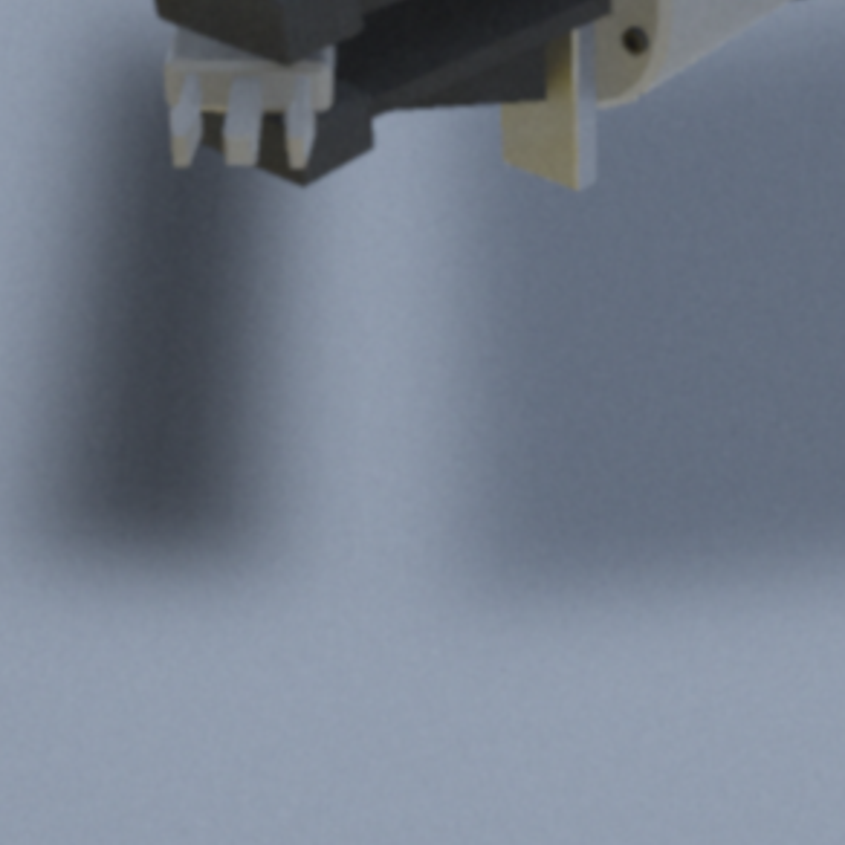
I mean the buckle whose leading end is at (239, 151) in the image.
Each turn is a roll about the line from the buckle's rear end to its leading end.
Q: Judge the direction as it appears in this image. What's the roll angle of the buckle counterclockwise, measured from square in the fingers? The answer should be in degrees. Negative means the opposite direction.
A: -5
